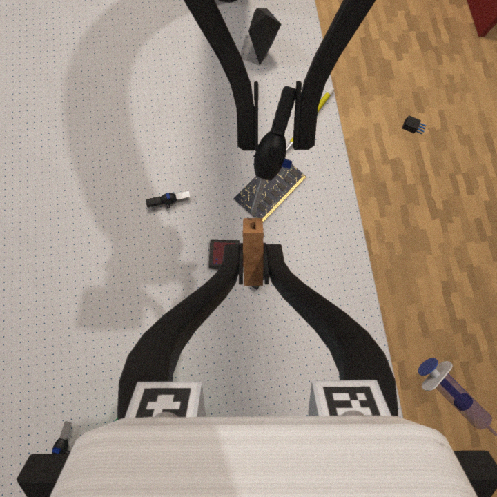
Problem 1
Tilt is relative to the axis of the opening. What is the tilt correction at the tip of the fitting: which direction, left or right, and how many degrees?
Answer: Right, 17°
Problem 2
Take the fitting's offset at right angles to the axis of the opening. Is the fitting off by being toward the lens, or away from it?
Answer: Away from the lens, 7.3 mm.
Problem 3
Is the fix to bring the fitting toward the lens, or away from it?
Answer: Toward the lens, 7.3 mm.
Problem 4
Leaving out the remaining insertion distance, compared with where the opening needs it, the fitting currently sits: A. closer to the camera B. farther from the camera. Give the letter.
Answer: B
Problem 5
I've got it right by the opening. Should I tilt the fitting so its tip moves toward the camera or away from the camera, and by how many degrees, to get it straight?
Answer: Tip away from the camera, 10°
